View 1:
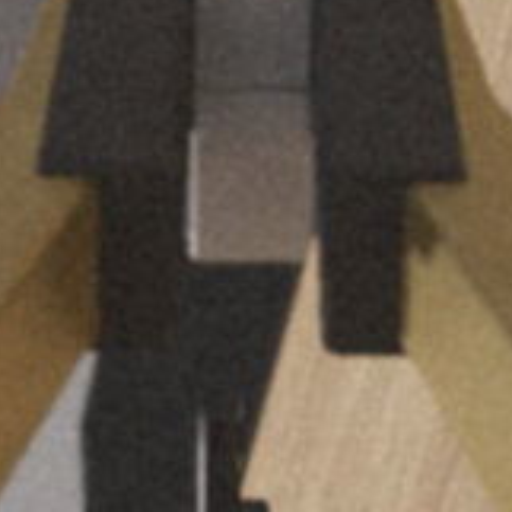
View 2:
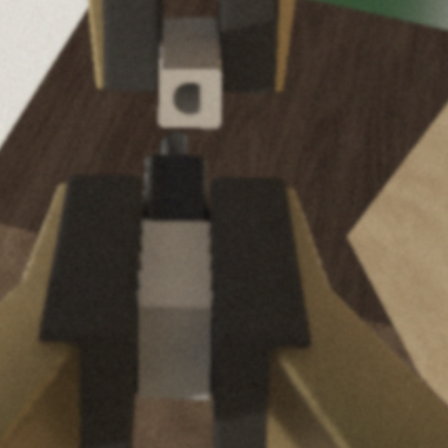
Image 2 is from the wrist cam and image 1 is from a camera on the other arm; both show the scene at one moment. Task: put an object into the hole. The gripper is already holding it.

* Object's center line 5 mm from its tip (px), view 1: [225, 455]
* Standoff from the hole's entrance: 16.3 mm
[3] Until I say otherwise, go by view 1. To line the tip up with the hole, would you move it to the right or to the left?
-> Right
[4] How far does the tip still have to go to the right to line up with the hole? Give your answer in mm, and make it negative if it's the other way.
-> 1.8
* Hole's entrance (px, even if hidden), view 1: [250, 228]
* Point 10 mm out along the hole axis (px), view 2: [190, 125]
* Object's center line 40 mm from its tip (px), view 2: [174, 310]
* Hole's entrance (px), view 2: [190, 98]
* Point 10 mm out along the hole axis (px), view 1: [248, 338]
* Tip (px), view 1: [225, 403]
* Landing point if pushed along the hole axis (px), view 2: [177, 100]
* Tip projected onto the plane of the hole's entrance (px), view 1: [227, 225]
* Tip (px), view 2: [176, 146]
